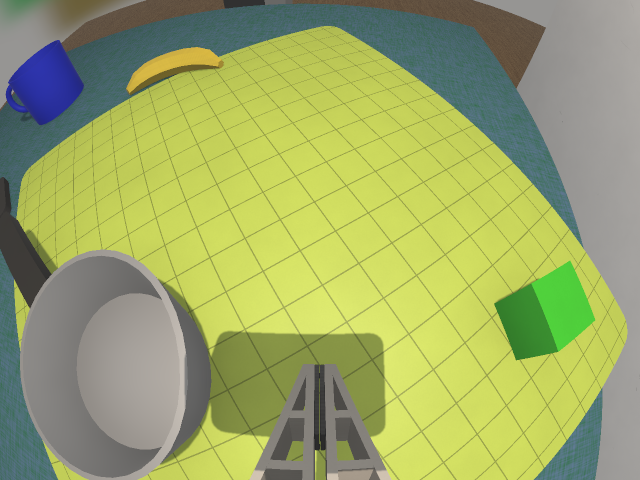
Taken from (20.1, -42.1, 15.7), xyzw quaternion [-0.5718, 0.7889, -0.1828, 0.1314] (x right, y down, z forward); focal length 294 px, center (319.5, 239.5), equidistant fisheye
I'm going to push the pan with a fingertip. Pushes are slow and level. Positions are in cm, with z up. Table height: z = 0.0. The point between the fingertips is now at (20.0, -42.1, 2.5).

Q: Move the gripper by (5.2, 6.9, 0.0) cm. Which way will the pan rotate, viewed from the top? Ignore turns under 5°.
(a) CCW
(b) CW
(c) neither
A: a

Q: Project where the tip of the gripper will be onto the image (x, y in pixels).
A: (158, 306)

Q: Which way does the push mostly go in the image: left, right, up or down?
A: left

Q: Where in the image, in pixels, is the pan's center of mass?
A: (106, 357)

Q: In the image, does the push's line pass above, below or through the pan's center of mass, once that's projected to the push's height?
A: Above it

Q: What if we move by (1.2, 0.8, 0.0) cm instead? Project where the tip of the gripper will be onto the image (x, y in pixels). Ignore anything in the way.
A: (294, 355)

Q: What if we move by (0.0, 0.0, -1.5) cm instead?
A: (319, 375)
